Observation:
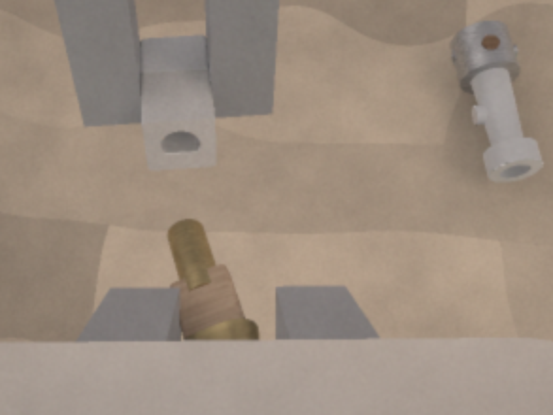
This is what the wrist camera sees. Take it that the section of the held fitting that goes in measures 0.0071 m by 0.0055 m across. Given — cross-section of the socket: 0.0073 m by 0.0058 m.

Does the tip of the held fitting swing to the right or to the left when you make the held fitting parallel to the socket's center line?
Right

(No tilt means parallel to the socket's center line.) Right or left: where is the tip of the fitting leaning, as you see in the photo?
left

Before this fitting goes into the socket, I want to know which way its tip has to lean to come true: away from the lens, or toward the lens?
Toward the lens

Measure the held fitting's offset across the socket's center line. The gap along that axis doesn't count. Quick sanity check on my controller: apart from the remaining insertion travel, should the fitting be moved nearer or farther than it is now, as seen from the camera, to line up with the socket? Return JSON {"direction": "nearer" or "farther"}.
{"direction": "nearer"}

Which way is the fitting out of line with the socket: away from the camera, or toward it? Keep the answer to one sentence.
It is out of line away from the camera.

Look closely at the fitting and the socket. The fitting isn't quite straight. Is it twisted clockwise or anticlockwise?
anticlockwise
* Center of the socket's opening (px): [180, 145]
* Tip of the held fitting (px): [185, 231]
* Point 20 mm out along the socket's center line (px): [186, 231]
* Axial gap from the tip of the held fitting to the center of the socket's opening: 14.3 mm
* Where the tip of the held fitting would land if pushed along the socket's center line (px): [181, 172]
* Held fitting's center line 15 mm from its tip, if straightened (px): [189, 301]
